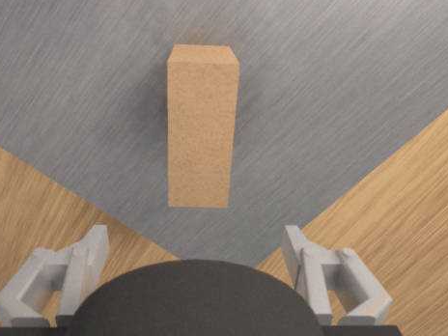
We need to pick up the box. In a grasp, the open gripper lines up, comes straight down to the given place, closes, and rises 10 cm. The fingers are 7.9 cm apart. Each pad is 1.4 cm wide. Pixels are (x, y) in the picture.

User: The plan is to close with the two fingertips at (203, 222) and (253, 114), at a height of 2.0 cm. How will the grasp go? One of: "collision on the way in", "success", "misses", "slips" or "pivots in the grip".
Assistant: slips
